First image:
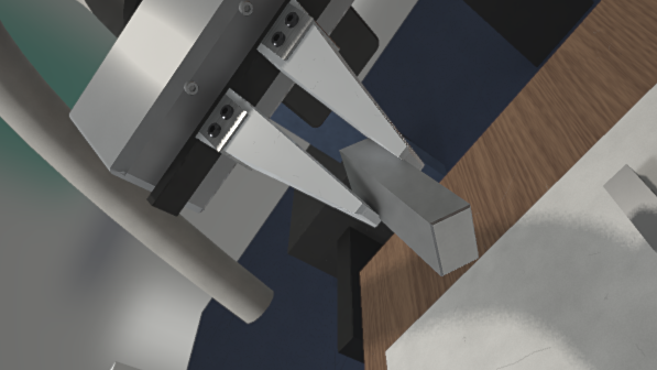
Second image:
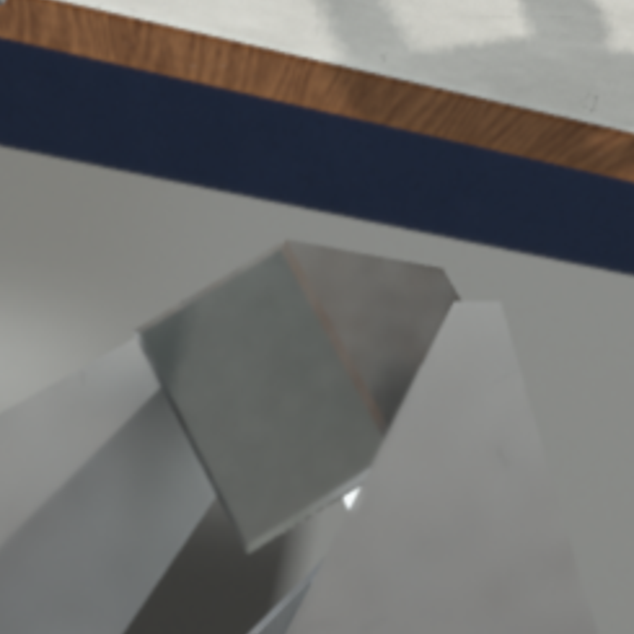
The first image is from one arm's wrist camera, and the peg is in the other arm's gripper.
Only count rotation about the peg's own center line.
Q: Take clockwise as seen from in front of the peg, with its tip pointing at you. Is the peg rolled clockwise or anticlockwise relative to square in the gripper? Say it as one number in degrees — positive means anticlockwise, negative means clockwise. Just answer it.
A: -32

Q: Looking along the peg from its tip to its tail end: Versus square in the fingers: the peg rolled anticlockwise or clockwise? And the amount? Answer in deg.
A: 32 degrees clockwise
